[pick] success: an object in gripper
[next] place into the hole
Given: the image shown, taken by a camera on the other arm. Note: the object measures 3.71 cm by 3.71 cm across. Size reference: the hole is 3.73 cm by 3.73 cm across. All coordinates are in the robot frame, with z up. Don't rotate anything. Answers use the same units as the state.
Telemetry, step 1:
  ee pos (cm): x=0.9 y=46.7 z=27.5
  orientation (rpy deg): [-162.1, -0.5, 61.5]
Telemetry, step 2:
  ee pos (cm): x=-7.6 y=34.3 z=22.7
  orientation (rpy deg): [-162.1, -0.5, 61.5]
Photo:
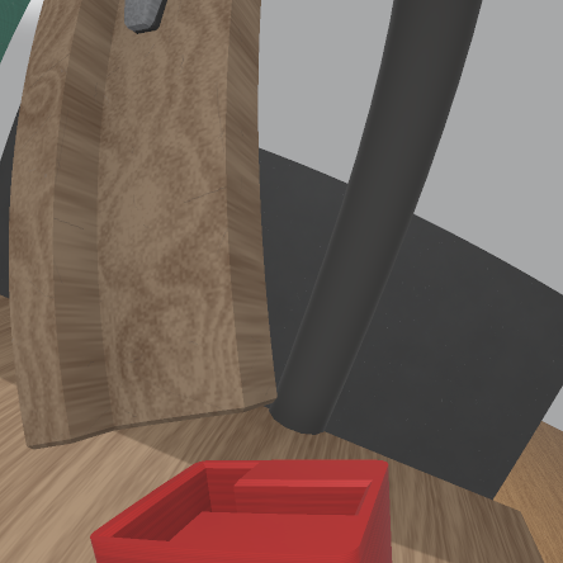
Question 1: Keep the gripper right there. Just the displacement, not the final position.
x=0.0 y=0.0 z=0.0

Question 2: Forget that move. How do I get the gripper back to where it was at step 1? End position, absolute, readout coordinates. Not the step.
x=0.9 y=46.7 z=27.5
